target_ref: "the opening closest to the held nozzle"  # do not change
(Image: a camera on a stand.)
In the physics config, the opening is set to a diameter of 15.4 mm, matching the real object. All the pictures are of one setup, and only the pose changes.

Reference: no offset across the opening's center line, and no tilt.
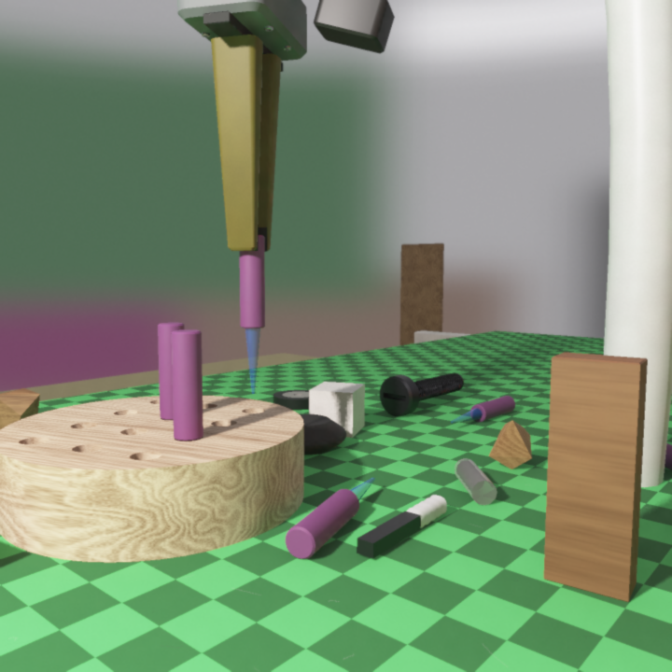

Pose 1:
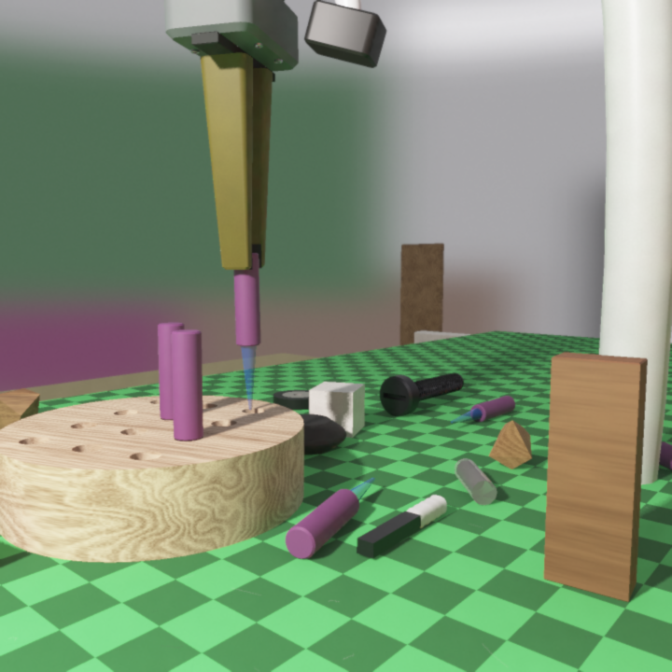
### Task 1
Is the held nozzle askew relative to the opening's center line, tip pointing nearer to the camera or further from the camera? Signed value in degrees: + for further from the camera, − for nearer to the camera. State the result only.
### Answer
+2.6

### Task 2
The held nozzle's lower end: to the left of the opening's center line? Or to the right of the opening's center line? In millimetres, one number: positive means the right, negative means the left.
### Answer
-2
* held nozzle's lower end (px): [250, 409]
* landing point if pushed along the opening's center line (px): [250, 409]
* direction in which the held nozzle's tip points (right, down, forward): [0.01, 0.99, 0.15]

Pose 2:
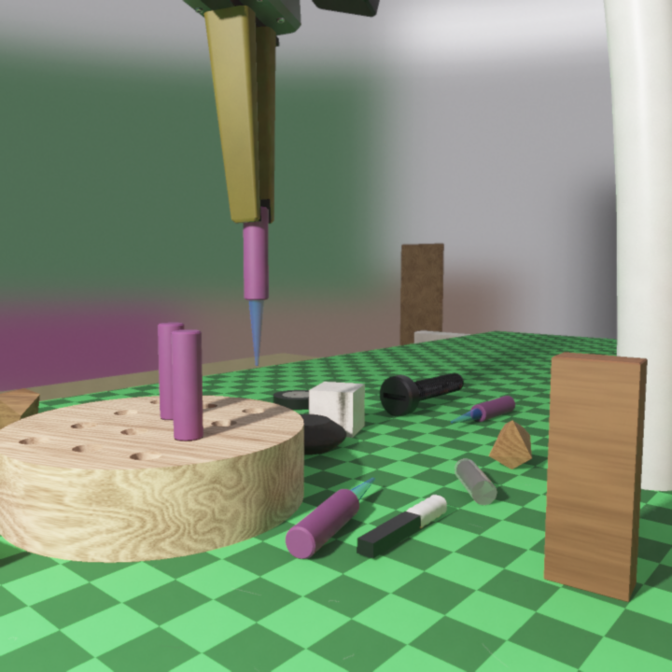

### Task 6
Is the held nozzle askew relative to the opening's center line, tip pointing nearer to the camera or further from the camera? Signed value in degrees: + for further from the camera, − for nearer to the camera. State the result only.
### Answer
0.0

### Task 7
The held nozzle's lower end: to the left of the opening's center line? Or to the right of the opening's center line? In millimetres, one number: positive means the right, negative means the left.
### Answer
+3
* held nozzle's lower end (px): [257, 365]
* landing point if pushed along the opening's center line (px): [257, 409]
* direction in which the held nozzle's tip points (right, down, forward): [0.00, 1.00, 0.10]

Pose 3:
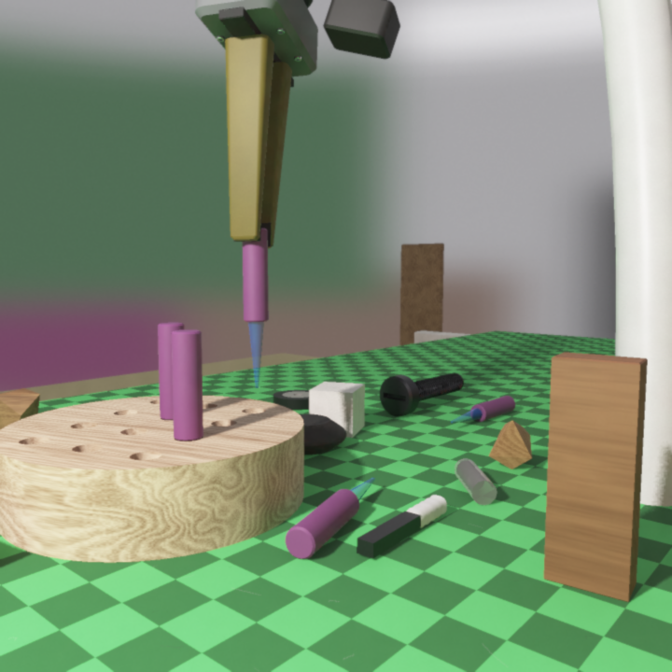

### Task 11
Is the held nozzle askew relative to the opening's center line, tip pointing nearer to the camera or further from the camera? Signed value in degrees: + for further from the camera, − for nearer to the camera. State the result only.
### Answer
-0.9

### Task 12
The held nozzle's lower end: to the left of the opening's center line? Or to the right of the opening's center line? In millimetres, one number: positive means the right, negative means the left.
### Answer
+2
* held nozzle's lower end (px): [257, 388]
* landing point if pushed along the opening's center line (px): [257, 411]
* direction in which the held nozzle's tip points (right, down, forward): [0.00, 1.00, 0.08]

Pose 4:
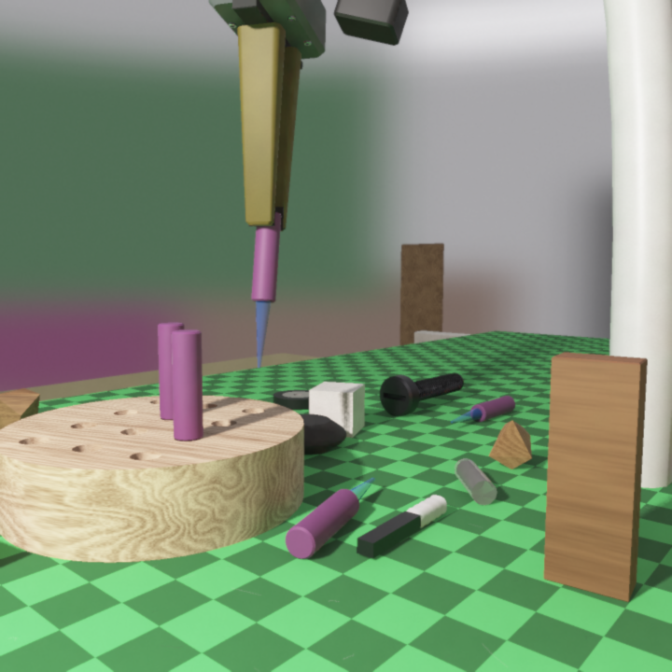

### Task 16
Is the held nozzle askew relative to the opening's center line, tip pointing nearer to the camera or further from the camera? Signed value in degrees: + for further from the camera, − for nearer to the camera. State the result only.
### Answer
-8.7

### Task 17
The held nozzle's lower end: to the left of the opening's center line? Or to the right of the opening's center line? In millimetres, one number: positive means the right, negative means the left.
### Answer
+4
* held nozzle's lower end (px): [259, 367]
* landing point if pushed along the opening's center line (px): [259, 410]
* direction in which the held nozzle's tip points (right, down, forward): [-0.06, 1.00, -0.06]

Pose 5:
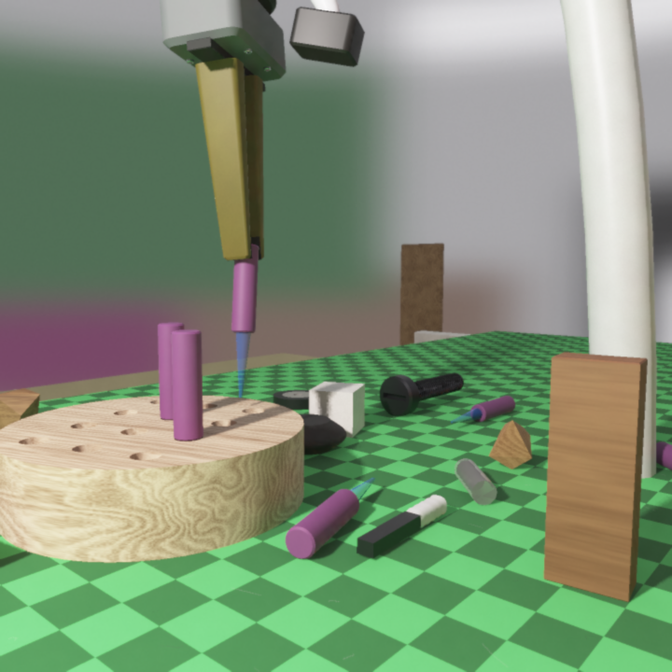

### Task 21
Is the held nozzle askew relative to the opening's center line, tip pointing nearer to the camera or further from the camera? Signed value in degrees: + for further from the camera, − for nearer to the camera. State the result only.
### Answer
-8.8

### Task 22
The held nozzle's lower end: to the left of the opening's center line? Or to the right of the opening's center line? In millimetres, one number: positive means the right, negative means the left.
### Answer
-8
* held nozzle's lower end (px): [240, 397]
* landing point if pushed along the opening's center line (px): [240, 408]
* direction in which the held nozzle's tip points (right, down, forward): [-0.03, 1.00, -0.06]

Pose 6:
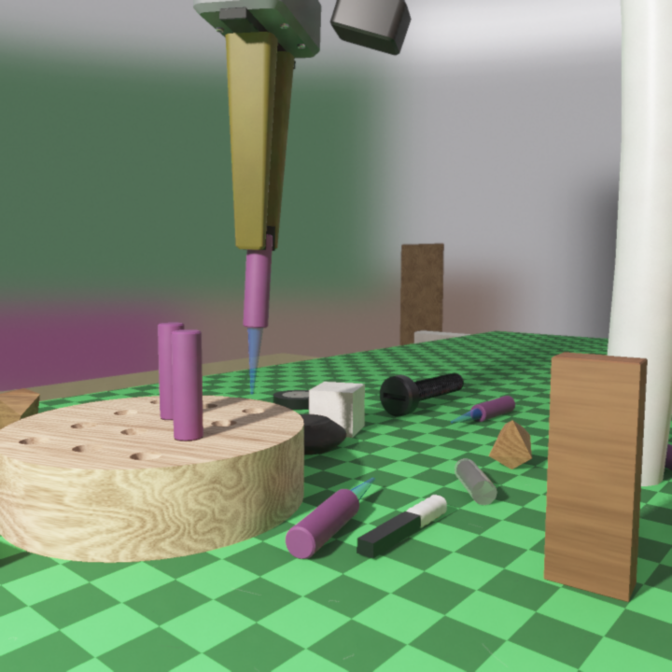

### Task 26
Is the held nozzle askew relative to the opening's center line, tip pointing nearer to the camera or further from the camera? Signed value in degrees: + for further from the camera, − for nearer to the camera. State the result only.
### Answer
-0.5

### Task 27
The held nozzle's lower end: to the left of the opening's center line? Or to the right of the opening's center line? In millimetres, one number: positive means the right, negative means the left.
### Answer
-1
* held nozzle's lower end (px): [252, 393]
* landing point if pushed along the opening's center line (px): [252, 412]
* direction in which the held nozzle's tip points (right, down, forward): [-0.06, 0.99, 0.08]

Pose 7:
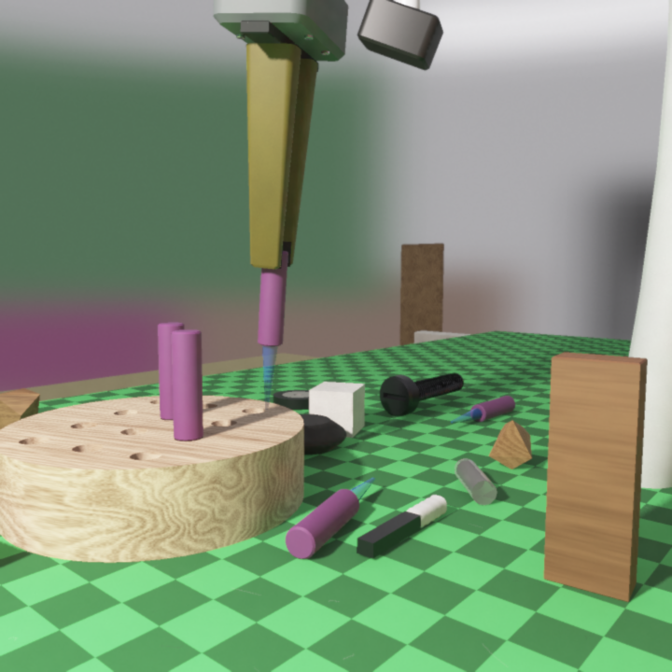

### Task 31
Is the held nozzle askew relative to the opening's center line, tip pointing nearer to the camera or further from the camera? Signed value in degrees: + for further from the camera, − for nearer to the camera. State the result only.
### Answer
+5.9

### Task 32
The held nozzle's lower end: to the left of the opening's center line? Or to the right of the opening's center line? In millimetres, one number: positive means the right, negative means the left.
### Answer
+8
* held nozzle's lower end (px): [266, 409]
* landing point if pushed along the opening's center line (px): [266, 412]
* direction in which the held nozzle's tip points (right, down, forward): [-0.07, 0.98, 0.19]
